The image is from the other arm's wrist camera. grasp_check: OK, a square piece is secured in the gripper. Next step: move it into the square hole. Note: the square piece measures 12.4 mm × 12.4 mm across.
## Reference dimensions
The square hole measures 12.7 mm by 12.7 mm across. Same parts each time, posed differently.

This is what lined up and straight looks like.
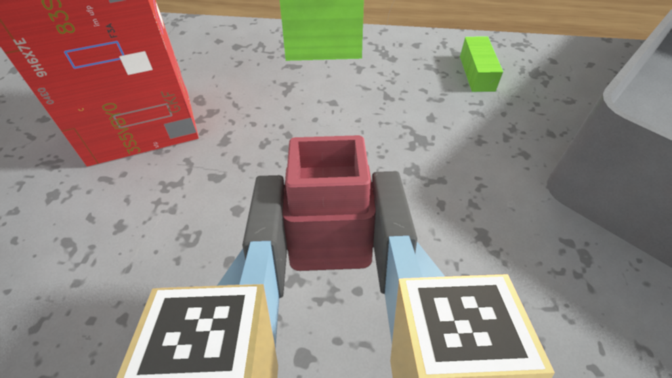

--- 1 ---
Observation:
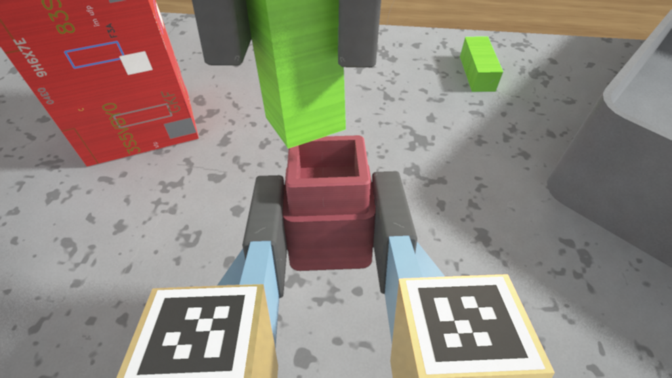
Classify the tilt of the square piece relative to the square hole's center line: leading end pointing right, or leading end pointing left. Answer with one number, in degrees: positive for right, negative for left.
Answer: 1.7
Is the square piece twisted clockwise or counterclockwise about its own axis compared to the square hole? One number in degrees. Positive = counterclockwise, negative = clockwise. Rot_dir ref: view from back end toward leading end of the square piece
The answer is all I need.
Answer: 24.7
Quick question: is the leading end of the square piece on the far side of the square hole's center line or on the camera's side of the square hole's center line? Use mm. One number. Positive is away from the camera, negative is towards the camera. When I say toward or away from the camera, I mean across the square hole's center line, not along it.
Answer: 1.9

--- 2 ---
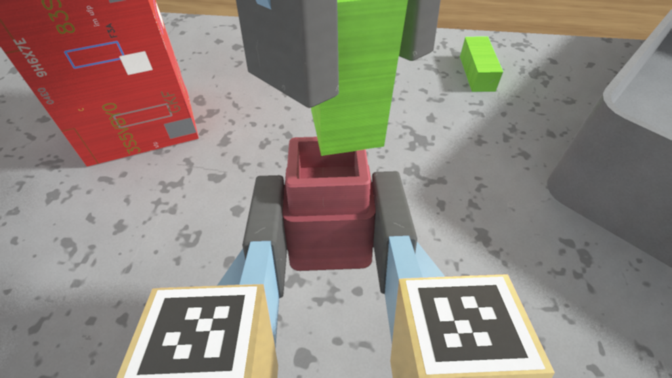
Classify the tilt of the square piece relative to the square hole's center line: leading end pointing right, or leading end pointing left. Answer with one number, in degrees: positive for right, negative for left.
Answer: -1.5
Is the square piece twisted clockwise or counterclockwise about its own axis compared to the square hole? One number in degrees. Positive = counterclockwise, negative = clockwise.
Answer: 9.0
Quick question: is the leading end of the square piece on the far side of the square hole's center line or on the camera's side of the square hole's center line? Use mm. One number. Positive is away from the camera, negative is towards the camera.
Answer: 0.1
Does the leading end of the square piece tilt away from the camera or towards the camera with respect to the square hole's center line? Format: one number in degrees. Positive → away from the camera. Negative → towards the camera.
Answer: 12.1
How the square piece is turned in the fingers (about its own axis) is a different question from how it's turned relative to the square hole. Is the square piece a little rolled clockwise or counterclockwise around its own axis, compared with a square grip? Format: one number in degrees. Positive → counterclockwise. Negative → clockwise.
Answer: -29.9

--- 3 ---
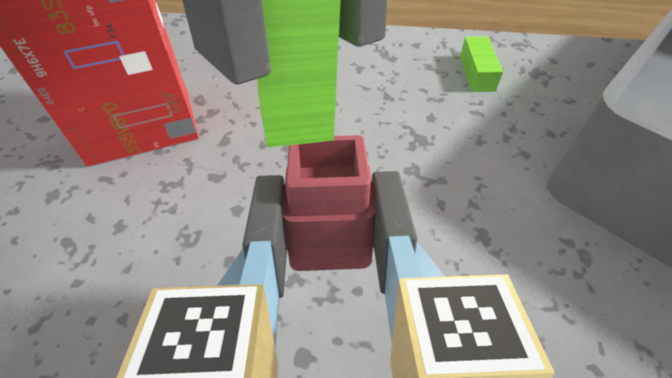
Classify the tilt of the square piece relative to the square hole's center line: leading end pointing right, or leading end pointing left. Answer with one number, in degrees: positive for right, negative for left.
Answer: -2.8
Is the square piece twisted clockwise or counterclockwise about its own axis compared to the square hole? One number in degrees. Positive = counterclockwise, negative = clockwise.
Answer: 10.9
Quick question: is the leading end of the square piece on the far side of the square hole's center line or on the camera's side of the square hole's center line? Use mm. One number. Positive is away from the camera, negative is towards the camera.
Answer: -1.6
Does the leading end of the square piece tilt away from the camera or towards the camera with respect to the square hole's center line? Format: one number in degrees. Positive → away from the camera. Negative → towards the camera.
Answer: 3.4

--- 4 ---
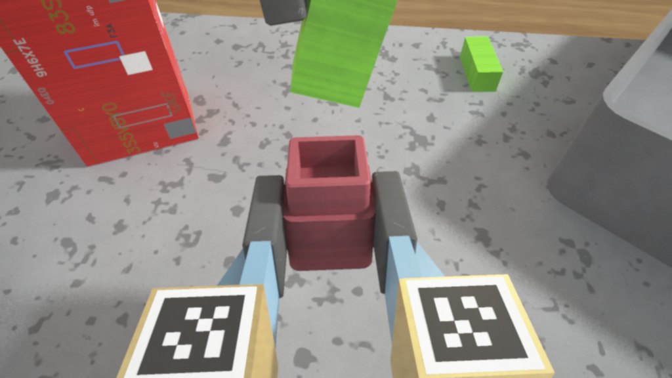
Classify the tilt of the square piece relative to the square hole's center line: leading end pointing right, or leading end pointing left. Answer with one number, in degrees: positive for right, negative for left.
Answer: -16.3
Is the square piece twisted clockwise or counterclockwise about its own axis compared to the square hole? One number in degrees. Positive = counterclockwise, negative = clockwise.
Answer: 0.0
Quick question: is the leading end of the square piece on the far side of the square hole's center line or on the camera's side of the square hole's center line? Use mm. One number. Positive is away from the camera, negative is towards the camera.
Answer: -0.1
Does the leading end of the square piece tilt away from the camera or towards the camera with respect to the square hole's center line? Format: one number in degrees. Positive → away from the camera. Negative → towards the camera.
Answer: -0.4

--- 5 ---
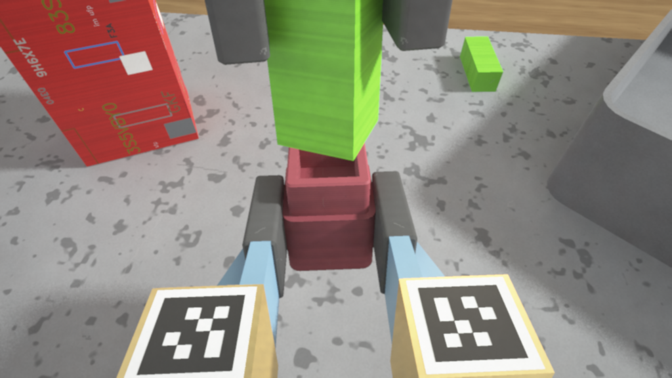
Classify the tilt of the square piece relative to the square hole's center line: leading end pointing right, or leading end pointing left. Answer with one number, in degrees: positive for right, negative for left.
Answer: 0.0
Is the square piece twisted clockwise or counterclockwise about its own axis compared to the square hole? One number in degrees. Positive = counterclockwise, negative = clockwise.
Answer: -23.4
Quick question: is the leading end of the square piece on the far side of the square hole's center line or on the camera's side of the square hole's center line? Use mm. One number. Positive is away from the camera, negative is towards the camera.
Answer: -14.4
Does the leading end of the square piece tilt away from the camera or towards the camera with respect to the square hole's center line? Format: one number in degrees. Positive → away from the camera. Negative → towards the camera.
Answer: -2.8

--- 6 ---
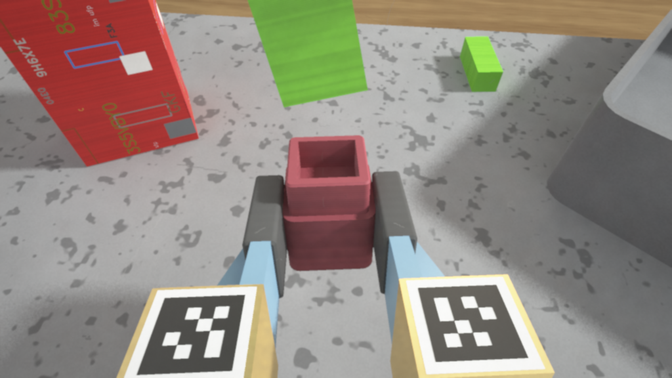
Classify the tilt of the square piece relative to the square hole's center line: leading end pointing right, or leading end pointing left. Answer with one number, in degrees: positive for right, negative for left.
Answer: 11.0
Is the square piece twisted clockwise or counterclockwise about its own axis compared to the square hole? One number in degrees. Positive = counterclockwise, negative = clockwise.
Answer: 0.0
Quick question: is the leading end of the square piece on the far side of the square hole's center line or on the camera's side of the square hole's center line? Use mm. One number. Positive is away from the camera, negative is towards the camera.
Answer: -10.9

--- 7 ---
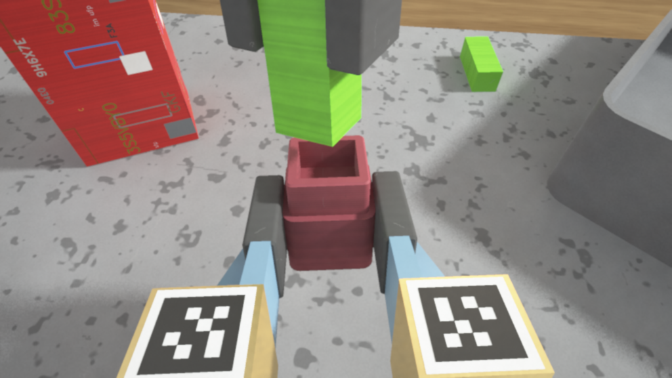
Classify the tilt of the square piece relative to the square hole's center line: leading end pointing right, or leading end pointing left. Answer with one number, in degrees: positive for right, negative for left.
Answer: 1.0
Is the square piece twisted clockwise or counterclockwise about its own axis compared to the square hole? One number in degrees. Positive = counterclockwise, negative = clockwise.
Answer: -29.7
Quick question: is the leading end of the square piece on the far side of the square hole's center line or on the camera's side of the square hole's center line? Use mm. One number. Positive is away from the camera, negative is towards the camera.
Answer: -0.8
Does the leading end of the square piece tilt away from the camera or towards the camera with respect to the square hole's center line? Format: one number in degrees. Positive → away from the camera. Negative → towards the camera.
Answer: -5.6
